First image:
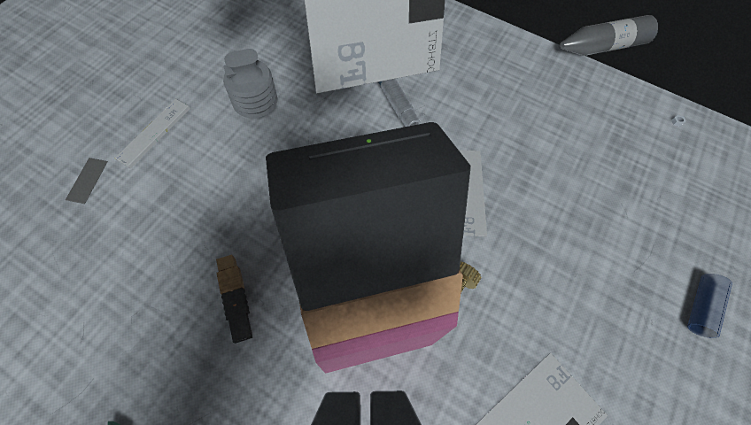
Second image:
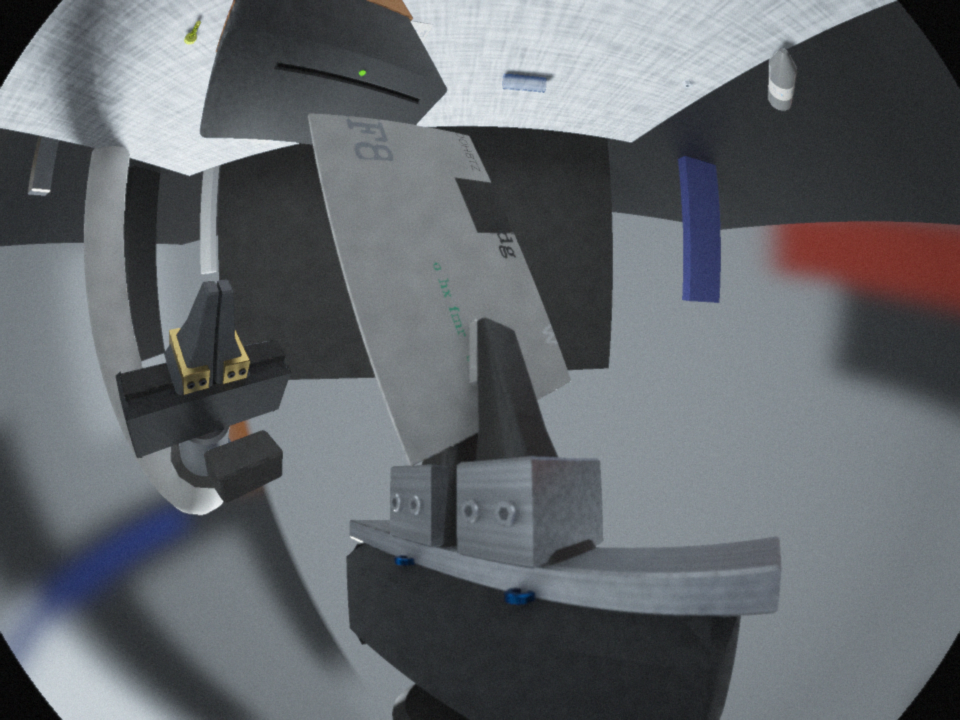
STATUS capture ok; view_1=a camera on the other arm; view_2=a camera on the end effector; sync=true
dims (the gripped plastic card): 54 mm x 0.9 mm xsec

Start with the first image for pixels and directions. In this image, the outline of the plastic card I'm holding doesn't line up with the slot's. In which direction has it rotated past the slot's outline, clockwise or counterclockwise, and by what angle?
Counterclockwise, 6°.
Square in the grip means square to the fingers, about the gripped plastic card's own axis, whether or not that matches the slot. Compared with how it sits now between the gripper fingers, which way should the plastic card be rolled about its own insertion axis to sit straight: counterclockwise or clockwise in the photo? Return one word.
clockwise
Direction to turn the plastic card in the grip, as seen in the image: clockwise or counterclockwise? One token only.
clockwise
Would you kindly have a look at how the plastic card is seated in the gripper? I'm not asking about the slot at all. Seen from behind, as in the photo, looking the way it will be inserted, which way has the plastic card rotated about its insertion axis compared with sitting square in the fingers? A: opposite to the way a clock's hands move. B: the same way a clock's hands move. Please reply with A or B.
A
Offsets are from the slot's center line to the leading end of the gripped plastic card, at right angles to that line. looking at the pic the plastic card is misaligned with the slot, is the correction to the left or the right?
to the left
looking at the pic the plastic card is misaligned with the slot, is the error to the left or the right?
to the right
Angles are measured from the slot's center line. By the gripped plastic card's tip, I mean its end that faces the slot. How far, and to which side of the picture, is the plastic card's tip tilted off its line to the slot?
2° to the left
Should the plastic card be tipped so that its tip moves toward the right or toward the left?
Its tip should move toward the right.
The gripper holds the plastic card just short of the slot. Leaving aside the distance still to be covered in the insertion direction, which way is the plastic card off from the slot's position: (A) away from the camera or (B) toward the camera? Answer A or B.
A
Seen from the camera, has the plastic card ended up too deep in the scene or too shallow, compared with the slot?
Too deep
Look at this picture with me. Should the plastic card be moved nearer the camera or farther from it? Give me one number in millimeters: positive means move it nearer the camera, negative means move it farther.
+6.7 mm
